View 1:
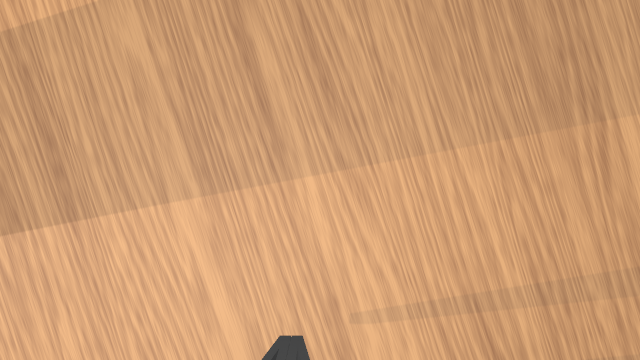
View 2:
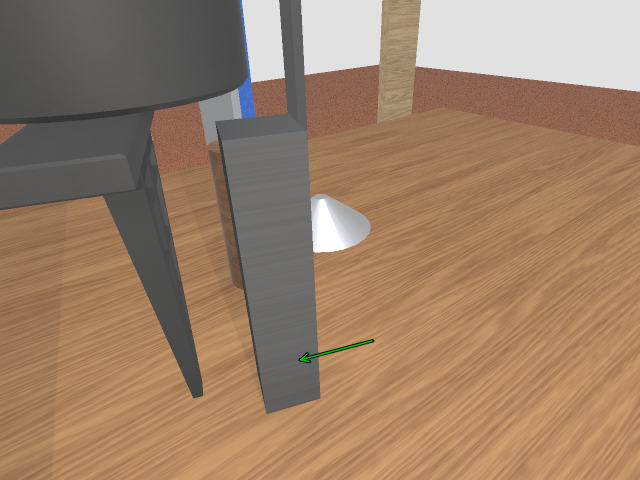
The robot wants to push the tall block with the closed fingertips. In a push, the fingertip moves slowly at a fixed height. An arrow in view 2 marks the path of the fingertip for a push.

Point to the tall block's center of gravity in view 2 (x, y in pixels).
(276, 282)
